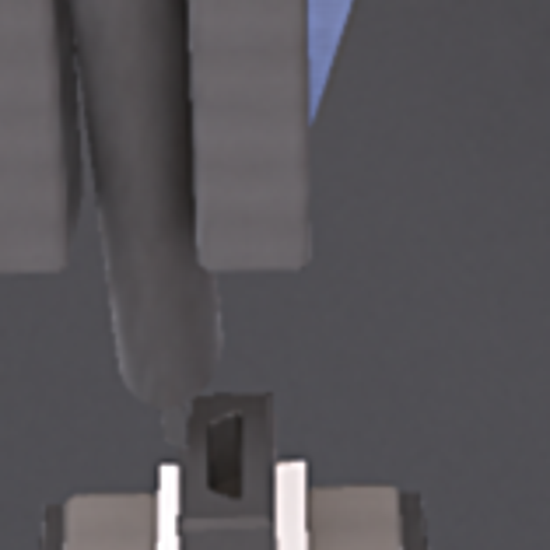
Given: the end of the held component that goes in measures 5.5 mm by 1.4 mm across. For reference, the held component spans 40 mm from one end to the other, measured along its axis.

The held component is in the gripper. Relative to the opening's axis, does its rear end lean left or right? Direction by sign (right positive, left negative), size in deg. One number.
-1
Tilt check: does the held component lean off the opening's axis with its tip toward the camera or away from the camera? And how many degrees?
Toward, 2°
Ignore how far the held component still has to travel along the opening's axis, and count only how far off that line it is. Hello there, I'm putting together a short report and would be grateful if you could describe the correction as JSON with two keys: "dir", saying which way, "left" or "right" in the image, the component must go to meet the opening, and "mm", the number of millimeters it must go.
{"dir": "right", "mm": 2.3}
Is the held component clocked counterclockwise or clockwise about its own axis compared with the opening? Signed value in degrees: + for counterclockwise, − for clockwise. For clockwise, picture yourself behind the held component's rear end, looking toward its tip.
-1
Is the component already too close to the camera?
No
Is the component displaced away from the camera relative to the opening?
Yes
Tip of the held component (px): (178, 415)
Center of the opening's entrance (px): (225, 455)
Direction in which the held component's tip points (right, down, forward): [0.04, 0.78, 0.63]
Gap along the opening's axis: 0.9 mm
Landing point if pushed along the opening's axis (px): (179, 426)
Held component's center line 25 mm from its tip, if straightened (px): (145, 52)
